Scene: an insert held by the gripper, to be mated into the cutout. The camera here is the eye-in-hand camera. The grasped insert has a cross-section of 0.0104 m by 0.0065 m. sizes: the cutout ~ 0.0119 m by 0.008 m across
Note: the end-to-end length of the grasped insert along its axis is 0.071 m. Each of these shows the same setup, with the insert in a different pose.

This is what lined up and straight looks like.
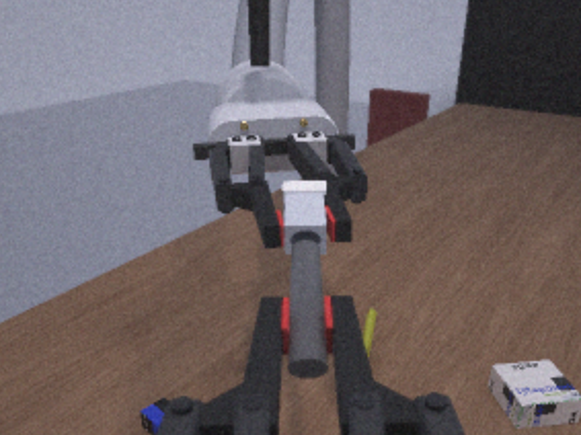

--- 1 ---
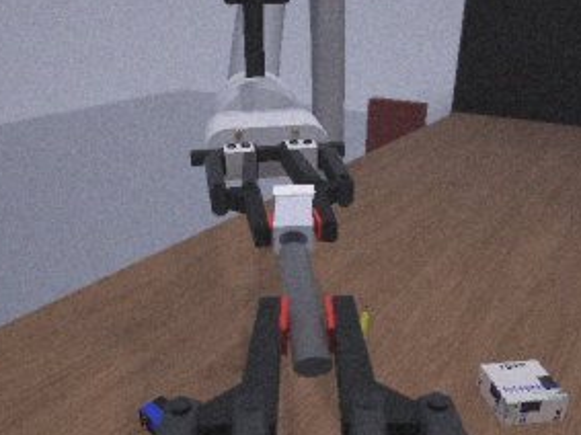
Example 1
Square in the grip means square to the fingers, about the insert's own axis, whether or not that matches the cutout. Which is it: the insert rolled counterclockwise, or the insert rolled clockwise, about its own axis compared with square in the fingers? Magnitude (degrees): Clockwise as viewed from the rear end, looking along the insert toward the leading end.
3 degrees counterclockwise

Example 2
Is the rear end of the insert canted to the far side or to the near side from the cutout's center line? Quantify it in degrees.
0 degrees

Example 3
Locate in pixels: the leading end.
(293, 250)

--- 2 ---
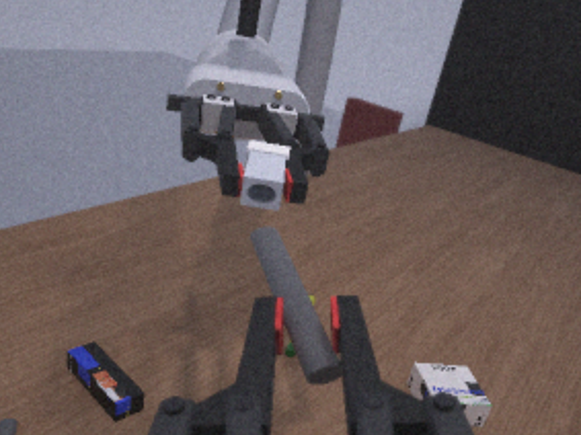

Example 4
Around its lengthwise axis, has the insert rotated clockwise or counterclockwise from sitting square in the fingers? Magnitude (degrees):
1 degree clockwise

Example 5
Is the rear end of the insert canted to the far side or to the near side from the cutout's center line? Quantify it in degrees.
5 degrees to the far side

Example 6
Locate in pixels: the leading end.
(264, 234)

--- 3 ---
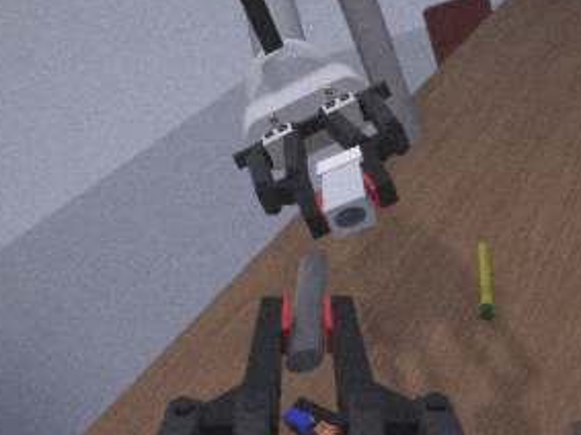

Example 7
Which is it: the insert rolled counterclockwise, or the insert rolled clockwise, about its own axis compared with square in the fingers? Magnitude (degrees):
22 degrees counterclockwise

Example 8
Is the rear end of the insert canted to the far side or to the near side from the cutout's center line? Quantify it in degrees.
9 degrees to the near side

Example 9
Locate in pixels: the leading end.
(313, 259)

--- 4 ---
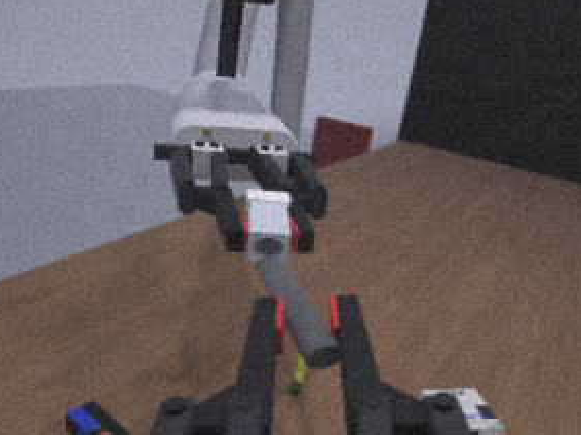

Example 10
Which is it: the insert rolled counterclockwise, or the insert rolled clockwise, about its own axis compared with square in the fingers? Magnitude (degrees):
11 degrees counterclockwise

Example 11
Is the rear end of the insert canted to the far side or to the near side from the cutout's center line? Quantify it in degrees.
5 degrees to the near side

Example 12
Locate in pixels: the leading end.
(268, 263)

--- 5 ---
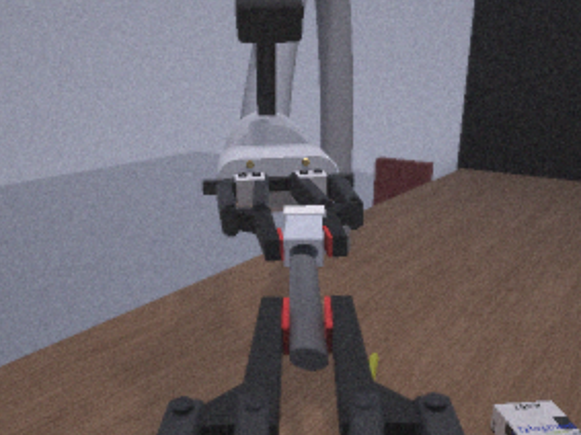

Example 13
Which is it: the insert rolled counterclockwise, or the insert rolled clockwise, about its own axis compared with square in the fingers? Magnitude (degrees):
16 degrees clockwise

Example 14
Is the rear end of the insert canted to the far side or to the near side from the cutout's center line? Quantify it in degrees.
0 degrees

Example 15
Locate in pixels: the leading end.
(303, 262)

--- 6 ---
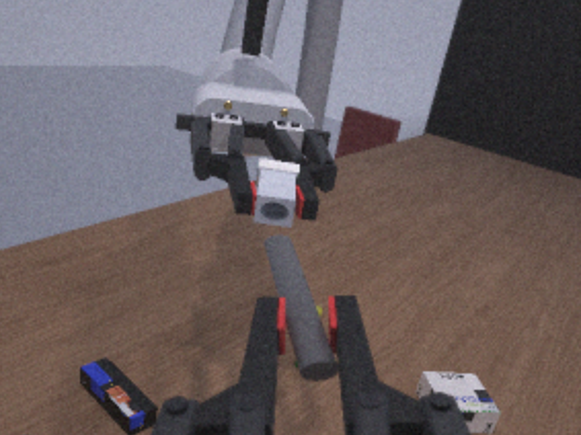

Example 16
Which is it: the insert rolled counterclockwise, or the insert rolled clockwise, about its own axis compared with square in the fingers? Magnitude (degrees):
6 degrees clockwise

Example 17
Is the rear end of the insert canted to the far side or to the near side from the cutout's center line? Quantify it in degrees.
3 degrees to the far side

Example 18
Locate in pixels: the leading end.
(277, 242)

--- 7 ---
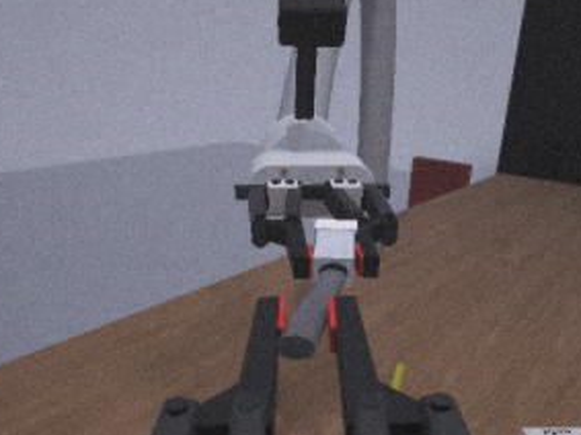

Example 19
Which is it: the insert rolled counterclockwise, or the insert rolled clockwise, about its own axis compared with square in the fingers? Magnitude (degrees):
1 degree clockwise

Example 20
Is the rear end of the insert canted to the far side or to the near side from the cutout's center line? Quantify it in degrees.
8 degrees to the near side

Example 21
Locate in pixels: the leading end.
(332, 278)
